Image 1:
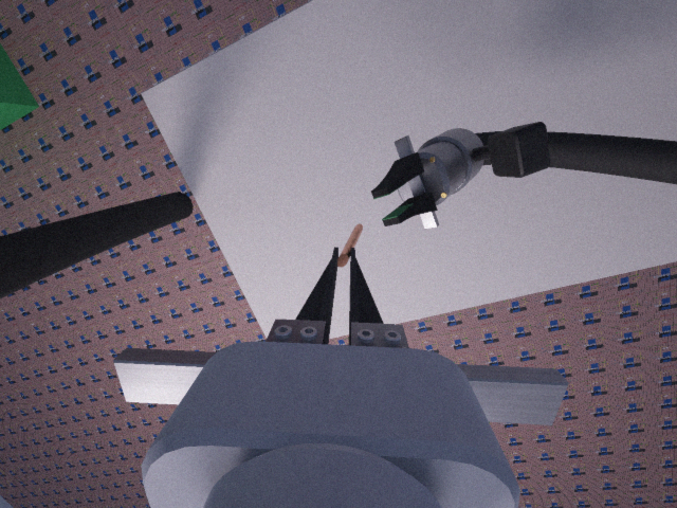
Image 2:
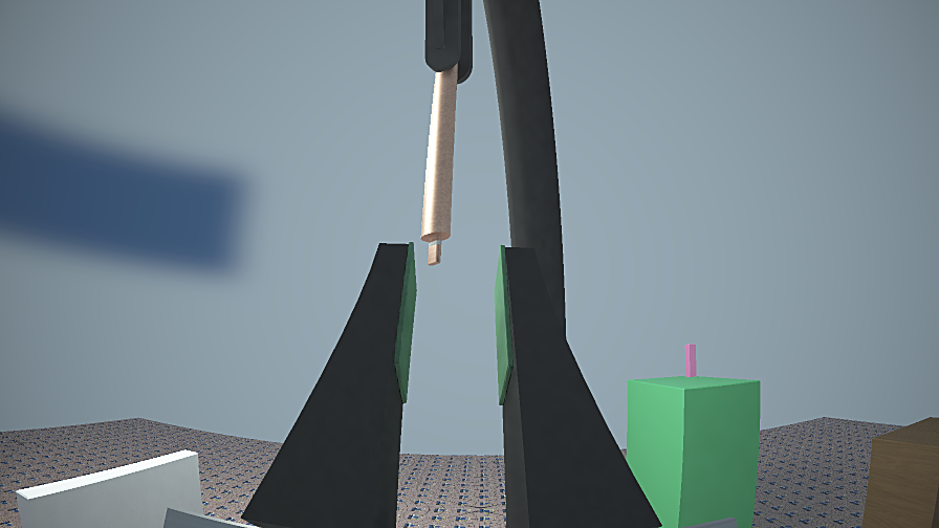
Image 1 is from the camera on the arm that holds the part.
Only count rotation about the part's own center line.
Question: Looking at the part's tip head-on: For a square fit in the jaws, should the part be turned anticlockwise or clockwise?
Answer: Clockwise

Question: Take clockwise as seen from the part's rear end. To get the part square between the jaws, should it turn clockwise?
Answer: No

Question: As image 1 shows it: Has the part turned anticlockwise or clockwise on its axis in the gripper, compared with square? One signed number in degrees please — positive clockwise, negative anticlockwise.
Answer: 28
